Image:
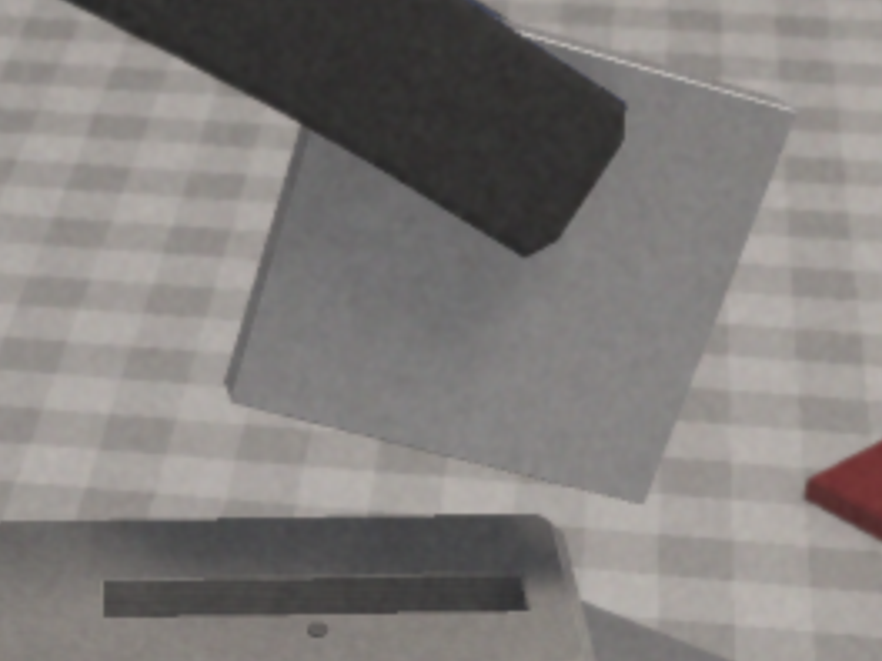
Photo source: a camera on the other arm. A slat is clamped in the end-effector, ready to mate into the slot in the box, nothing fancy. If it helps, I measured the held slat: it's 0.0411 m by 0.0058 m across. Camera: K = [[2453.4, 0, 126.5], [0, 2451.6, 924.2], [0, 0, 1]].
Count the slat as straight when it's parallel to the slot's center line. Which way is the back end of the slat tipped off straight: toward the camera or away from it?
The back end is tipped away from the camera.
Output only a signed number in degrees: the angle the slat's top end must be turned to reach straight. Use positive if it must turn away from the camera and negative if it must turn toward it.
-16
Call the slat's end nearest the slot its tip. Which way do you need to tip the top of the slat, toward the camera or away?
toward
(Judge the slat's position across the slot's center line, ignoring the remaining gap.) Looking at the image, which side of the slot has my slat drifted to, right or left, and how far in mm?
Right, 10.6 mm
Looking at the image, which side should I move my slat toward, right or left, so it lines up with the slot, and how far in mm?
Left, 10.6 mm
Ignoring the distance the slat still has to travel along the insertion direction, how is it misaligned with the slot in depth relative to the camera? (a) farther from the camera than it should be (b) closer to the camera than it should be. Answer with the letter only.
a
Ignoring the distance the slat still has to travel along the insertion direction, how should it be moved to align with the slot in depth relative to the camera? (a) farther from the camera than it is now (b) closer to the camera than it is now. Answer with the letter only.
b
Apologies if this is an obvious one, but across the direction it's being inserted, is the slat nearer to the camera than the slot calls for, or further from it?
further
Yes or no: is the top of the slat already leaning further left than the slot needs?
no
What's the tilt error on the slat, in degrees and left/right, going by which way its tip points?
14° left
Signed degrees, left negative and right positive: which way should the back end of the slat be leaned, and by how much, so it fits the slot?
-14°
